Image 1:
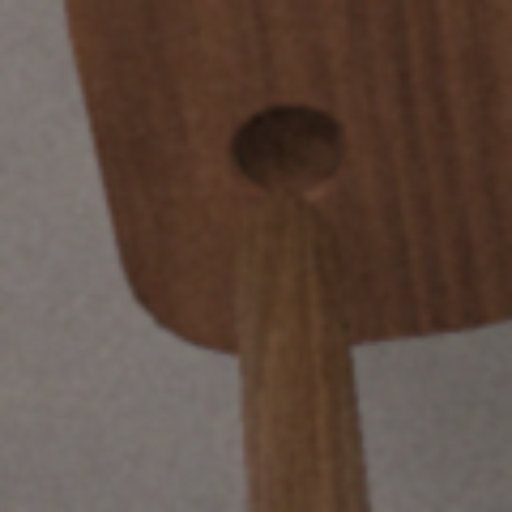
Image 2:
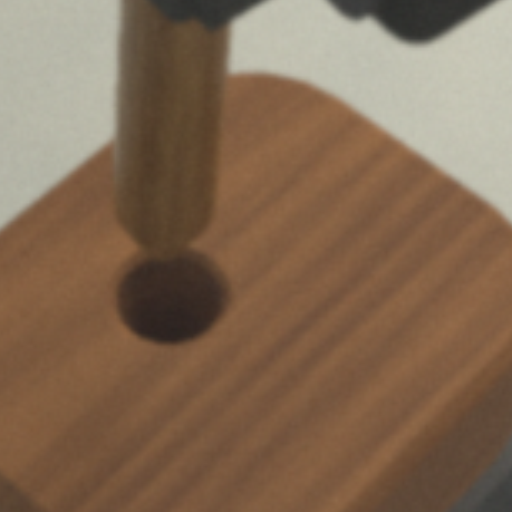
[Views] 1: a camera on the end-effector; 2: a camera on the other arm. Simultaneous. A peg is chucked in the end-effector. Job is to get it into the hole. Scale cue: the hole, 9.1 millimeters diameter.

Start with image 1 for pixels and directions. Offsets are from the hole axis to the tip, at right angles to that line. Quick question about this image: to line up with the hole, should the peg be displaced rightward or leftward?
It should be displaced rightward.
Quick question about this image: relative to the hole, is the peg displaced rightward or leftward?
It's displaced leftward.
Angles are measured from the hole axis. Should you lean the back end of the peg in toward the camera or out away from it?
away
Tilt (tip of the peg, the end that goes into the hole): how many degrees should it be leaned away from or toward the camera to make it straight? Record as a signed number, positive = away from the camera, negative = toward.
-2.6°
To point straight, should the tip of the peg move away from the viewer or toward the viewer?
toward
